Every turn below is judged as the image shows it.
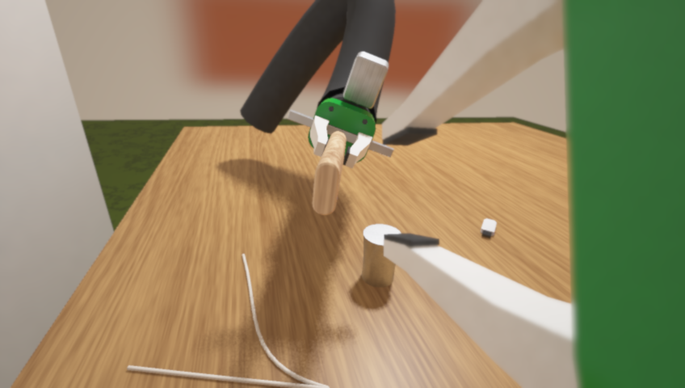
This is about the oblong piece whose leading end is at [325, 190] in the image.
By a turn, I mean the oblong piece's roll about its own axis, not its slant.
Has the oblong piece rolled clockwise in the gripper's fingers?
no
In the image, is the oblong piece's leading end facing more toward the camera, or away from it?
toward
